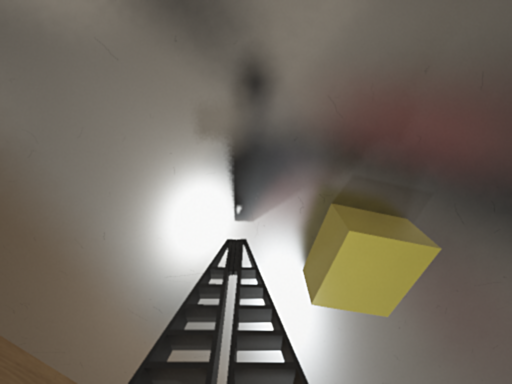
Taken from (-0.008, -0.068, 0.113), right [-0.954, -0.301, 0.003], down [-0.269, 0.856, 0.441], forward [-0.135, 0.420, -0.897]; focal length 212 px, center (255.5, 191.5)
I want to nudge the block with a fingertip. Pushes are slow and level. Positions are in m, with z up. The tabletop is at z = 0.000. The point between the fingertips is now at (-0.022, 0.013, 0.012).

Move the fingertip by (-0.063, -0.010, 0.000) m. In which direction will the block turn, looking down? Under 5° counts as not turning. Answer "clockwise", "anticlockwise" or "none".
none

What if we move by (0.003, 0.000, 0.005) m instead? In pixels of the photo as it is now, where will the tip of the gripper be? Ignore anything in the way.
(231, 246)

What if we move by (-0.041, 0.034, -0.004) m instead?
(280, 288)

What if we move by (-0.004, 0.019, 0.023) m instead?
(230, 297)

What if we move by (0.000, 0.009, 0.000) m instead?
(232, 251)

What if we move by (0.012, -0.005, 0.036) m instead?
(205, 279)
